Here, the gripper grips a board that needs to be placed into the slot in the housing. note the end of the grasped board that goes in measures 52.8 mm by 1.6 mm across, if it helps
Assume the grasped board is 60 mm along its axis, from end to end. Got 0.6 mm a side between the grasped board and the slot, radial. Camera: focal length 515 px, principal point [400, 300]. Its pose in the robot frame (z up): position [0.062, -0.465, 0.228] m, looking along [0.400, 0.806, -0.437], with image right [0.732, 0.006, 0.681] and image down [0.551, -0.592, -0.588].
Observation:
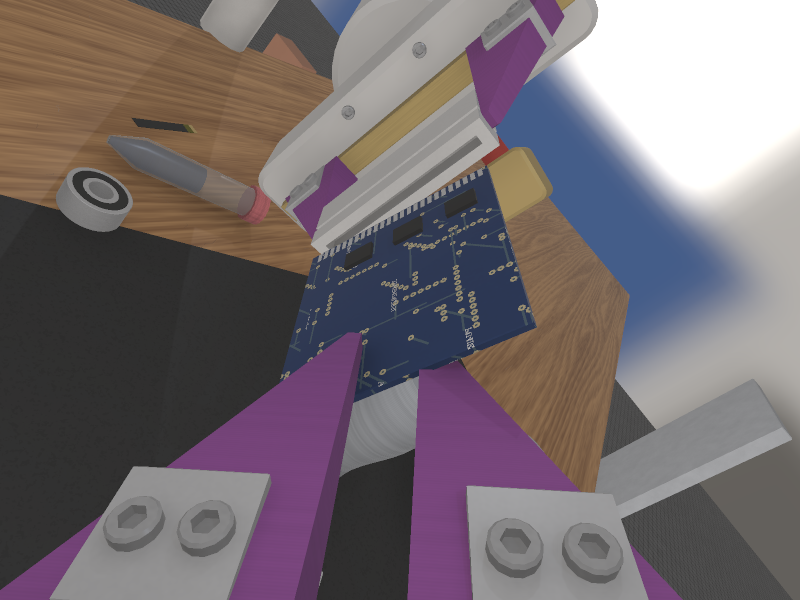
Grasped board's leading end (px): [395, 216]
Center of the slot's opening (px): [397, 198]
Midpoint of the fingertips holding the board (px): [391, 343]
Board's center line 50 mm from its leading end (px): [390, 347]
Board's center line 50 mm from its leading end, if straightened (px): [378, 353]
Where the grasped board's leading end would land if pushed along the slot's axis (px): [398, 199]
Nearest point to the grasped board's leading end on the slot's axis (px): [395, 216]

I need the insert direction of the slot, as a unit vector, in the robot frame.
[0.00, 1.00, 0.08]

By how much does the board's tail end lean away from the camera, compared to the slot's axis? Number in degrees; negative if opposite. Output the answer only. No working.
-2.4

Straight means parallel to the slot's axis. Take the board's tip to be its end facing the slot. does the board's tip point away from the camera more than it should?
yes

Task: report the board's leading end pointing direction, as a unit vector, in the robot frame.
[-0.01, 1.00, 0.02]

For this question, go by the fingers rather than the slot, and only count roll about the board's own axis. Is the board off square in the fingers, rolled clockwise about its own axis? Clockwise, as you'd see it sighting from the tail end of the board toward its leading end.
No

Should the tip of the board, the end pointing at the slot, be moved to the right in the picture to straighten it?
Yes

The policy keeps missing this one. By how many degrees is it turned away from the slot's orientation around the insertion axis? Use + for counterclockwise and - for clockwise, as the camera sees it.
-8.8°

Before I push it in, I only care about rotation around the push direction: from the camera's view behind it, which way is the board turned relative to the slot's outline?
Clockwise

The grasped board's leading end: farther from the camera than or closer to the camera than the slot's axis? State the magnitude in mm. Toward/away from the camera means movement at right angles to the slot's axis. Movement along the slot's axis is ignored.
Farther, 0.1 mm

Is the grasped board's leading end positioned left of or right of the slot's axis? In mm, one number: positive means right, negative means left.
+0.1

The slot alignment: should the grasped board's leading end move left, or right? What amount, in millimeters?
Left, 0.1 mm
